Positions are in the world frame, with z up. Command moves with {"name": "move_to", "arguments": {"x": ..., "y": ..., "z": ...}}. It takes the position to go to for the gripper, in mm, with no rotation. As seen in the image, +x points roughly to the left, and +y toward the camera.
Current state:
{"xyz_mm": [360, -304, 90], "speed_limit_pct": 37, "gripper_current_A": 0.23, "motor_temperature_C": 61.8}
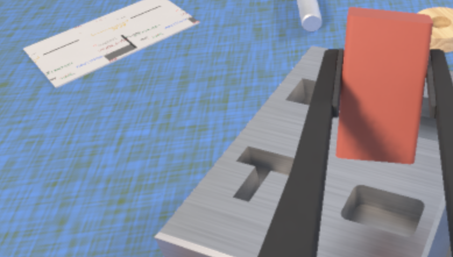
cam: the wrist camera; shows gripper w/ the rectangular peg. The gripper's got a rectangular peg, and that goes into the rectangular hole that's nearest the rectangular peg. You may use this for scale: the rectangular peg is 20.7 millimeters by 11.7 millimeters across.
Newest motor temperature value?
61.8 C

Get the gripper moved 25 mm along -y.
{"name": "move_to", "arguments": {"x": 360, "y": -329, "z": 90}}
